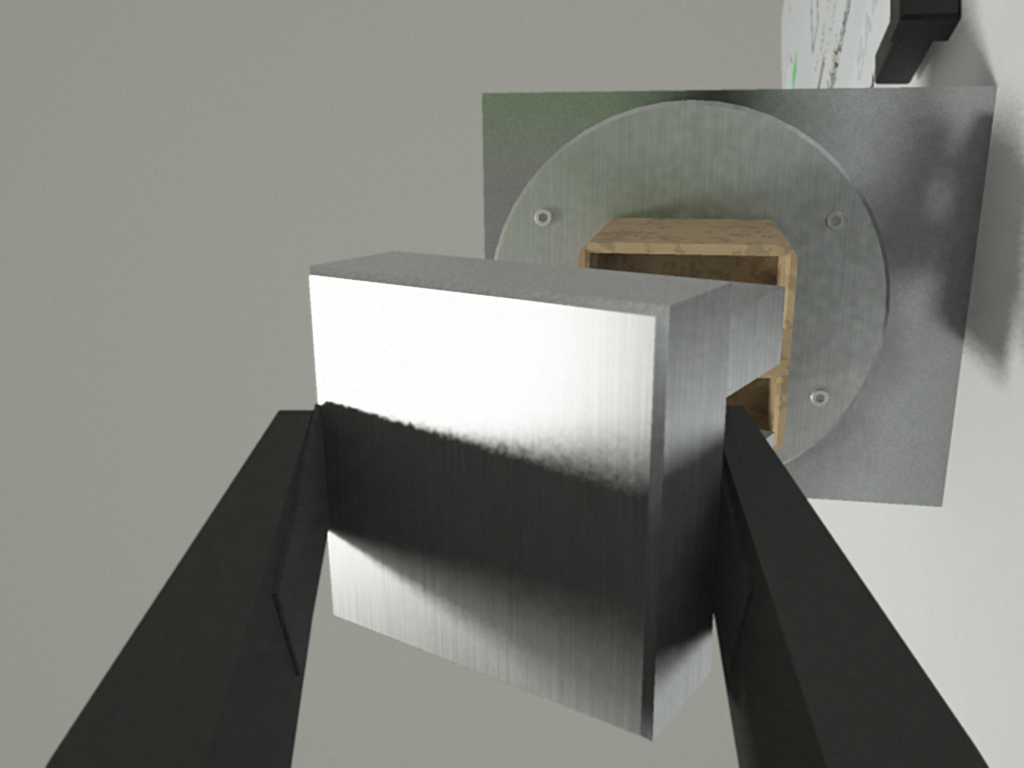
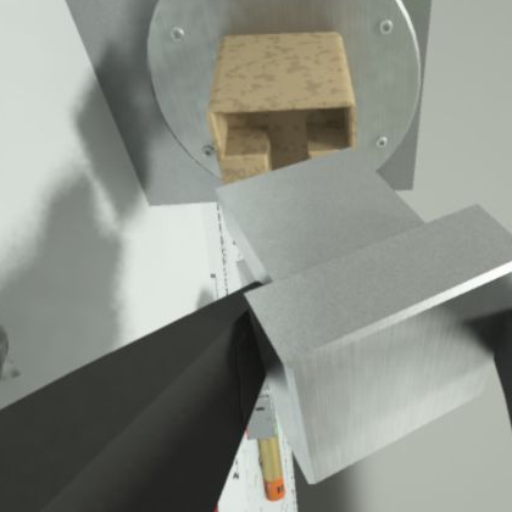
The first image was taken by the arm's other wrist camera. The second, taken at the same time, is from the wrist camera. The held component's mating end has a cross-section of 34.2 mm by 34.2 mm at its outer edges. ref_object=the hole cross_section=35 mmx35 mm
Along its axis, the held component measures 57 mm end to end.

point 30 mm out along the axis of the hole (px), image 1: (676,394)
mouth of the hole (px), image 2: (289,169)
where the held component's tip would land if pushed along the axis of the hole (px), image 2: (290,170)
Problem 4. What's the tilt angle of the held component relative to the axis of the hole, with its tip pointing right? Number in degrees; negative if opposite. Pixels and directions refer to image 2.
-23
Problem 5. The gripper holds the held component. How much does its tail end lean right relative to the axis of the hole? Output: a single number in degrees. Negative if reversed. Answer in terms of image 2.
23
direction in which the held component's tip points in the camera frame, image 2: [-0.50, -0.68, 0.54]
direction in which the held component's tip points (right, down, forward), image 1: [0.56, -0.24, 0.79]
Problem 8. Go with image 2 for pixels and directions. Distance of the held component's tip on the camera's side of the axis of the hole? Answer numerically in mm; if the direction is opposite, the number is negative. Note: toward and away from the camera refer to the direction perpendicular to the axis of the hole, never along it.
-0.3
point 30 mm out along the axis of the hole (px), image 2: (291,240)
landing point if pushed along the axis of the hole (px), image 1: (680,347)
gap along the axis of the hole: 22.4 mm
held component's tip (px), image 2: (292,221)
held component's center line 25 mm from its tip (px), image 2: (336,282)
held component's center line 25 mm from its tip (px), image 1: (601,420)
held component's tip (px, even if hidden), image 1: (676,380)
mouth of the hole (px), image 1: (681,349)
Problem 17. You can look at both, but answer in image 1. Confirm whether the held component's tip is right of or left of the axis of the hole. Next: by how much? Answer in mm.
0.2 mm left
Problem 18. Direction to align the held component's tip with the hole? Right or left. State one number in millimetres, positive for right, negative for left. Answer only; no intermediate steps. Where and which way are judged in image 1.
0.2
